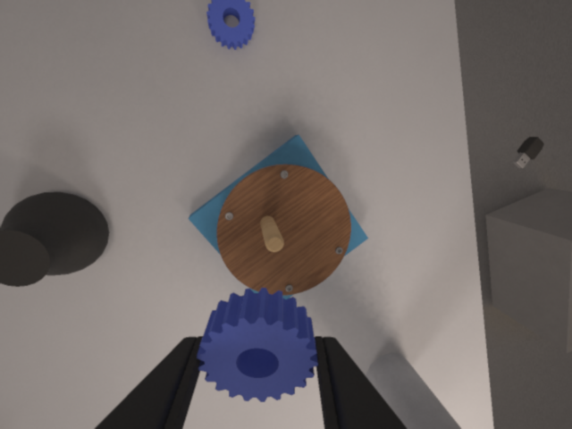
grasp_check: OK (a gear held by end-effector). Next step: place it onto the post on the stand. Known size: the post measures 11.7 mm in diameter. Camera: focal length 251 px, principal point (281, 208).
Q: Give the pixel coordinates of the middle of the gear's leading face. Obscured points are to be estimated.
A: (260, 329)

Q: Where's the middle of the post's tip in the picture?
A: (275, 243)

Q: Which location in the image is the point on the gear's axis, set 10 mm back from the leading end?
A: (258, 358)

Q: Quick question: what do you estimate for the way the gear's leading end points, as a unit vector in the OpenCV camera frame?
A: [0.00, -0.37, 0.93]

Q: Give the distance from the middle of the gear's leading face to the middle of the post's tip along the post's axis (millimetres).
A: 74.4 mm

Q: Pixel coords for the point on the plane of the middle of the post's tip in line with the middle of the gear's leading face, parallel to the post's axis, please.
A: (252, 248)

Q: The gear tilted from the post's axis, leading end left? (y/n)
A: no

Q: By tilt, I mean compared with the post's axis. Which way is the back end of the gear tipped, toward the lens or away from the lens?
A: Away from the lens

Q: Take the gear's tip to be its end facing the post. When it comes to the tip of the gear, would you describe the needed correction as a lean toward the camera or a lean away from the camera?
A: Away

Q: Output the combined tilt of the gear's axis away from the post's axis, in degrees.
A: 13°
